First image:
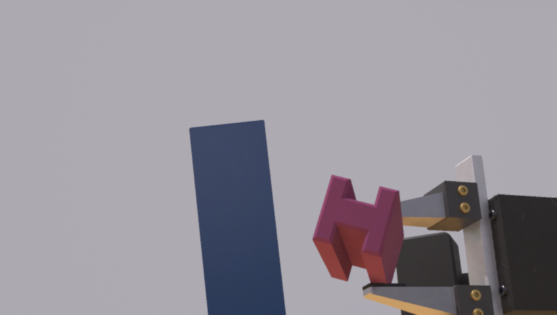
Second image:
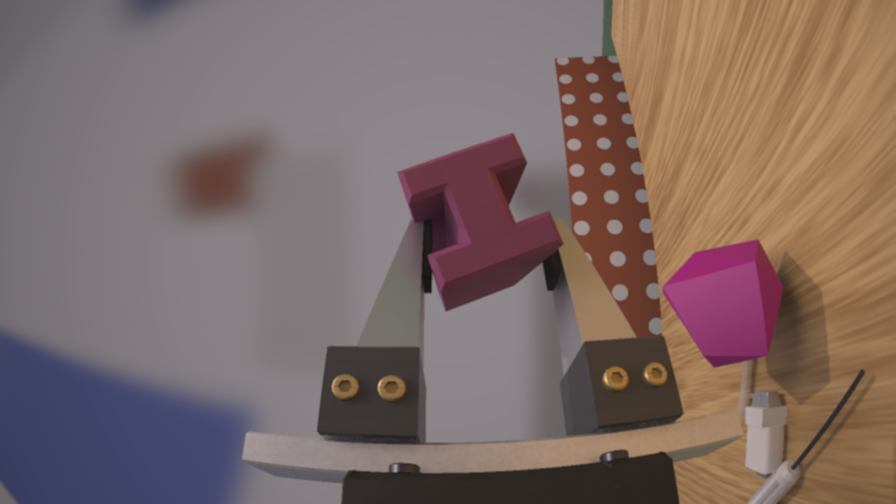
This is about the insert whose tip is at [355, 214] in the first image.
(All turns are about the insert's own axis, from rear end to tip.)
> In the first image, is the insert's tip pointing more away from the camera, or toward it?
toward

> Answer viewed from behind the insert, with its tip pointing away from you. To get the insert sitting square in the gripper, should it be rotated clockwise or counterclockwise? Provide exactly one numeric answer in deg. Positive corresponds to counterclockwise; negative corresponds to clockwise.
-20

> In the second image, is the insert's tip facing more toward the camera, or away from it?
away

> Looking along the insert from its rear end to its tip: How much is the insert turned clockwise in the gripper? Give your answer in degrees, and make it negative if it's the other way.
-20
